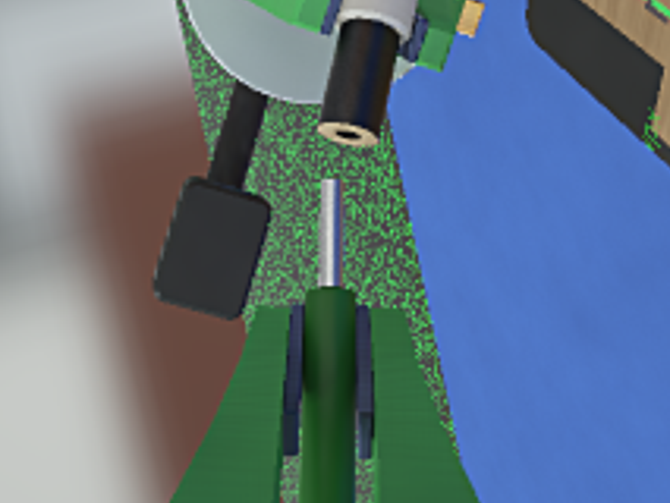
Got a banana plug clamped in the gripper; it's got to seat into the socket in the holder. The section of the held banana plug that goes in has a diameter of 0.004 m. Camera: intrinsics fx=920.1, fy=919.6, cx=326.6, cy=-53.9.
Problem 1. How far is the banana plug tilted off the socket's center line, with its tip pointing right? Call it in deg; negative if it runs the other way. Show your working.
Tip at [332, 178]
30 mm back along its center line: [329, 375]
If it were straight, that would be at [289, 370]
The difference has a component of 39.9 px right
At about 6.62 px/mm, that's 39.9 / 6.62 = 6.0 mm
Its rear end leans asin(6.0 / 30) = 12° that way, so its tip points left
So: -12

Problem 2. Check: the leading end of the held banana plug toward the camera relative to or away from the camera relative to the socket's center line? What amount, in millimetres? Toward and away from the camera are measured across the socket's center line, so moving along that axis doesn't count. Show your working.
Tip at [332, 178], socket at [347, 134]
Gap along the axis ≈ 6.4 mm
Pushed straight in, it lands at [341, 142]
Its miss has a component of 8.8 px away from the camera
Scale that way ≈ 1.81 px/mm
Offset = 8.8 / 1.81 = 4.9 mm
So: 4.9 mm away

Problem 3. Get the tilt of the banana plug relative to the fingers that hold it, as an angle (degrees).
45

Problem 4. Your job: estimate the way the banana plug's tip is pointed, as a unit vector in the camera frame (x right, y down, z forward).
[0.02, -0.87, 0.49]

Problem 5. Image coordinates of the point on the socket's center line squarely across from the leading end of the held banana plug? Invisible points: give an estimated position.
[339, 171]

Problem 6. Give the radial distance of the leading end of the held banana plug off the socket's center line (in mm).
4.9
